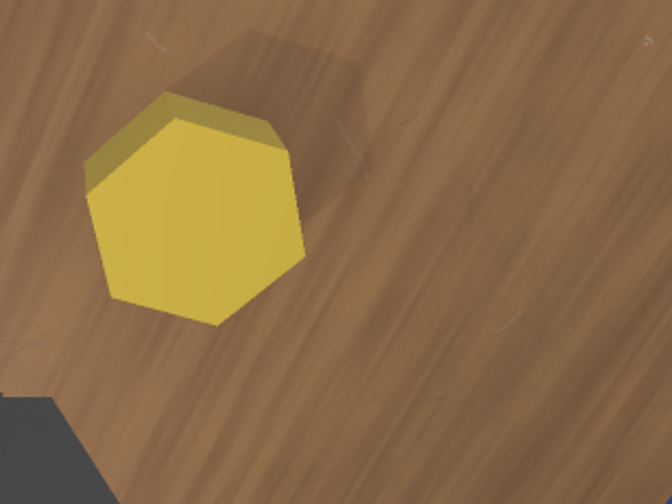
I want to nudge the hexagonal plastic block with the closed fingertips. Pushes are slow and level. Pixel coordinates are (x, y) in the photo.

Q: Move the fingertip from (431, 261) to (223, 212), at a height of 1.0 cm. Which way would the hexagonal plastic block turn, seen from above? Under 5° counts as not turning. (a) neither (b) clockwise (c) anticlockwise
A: a
